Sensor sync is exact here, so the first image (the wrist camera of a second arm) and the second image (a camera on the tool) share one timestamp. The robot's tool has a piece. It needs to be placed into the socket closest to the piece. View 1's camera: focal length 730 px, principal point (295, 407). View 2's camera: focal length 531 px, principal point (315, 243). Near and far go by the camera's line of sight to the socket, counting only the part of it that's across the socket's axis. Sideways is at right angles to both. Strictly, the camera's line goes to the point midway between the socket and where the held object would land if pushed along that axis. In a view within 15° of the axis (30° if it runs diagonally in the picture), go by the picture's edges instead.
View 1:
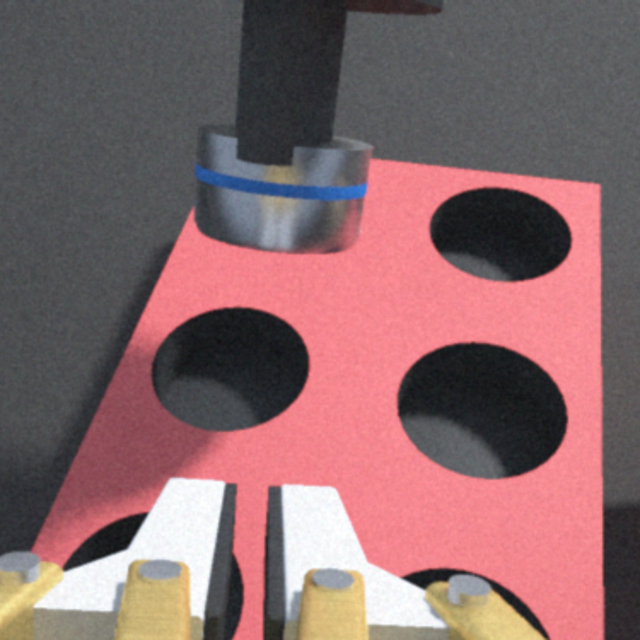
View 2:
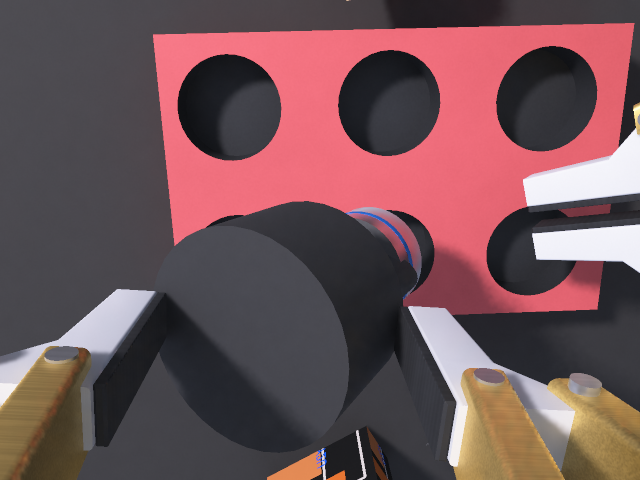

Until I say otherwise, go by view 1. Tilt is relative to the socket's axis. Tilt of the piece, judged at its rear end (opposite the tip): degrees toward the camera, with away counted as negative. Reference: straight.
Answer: -28.6°

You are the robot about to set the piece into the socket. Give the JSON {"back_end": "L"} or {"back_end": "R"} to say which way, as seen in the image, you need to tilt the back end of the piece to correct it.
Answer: {"back_end": "L"}

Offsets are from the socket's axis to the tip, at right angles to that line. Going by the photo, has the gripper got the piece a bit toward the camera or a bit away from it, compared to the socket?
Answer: A bit away from the camera, 5 mm.

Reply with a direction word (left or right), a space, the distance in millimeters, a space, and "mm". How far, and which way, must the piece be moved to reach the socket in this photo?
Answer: left 12 mm

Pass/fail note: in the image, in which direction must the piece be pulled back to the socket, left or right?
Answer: Left
